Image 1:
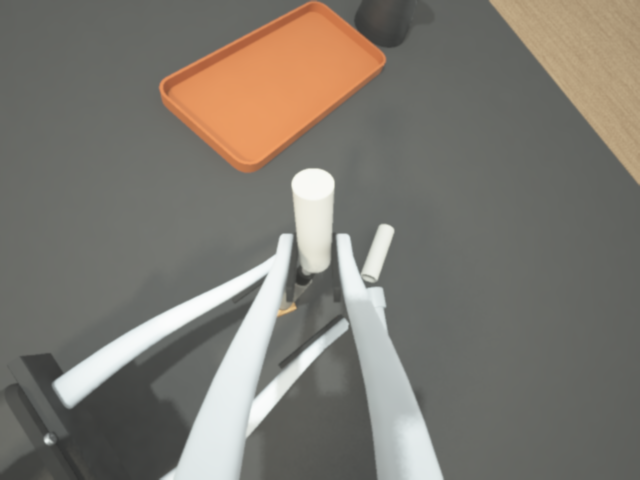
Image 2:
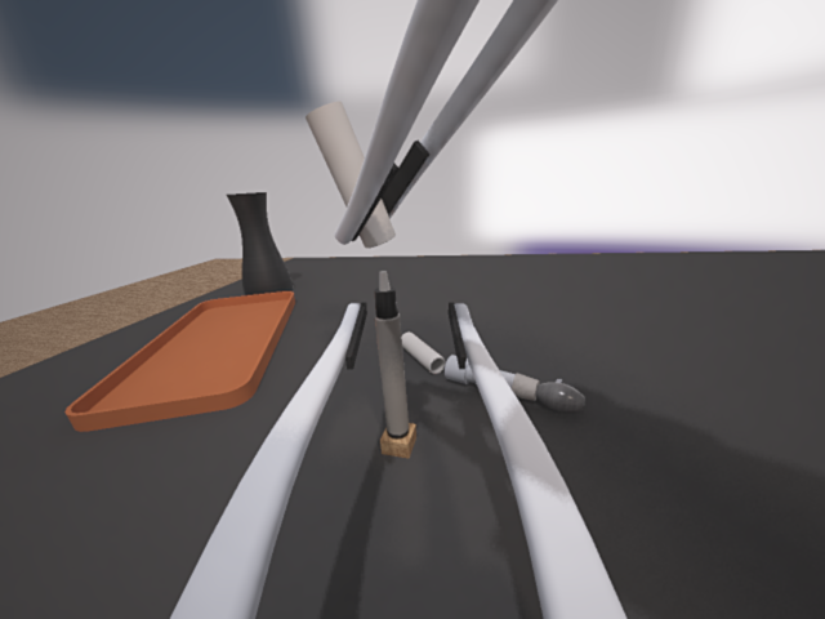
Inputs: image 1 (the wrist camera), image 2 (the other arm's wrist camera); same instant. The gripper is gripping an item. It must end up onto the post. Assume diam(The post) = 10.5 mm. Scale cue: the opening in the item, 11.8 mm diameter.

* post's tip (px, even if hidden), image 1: (310, 265)
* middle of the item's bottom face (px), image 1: (315, 259)
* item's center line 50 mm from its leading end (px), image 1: (313, 185)
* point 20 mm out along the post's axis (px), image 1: (321, 251)
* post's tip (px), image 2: (382, 271)
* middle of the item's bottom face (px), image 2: (380, 241)
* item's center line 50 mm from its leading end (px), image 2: (324, 112)
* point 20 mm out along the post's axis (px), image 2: (378, 225)
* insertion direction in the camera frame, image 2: [0.06, 0.93, 0.36]
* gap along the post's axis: 13.7 mm
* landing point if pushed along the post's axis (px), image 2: (383, 272)
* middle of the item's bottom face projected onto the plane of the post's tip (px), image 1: (308, 268)
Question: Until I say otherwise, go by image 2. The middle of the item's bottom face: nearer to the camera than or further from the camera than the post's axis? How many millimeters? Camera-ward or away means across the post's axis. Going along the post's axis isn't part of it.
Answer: nearer, 2.0 mm
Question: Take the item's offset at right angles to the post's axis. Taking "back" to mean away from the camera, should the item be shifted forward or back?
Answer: back
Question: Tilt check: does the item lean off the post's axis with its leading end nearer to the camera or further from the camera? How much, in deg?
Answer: further, 2.3°
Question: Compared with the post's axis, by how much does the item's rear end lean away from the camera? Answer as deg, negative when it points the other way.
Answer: -2.3
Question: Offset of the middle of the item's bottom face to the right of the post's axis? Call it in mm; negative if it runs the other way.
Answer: 0.2
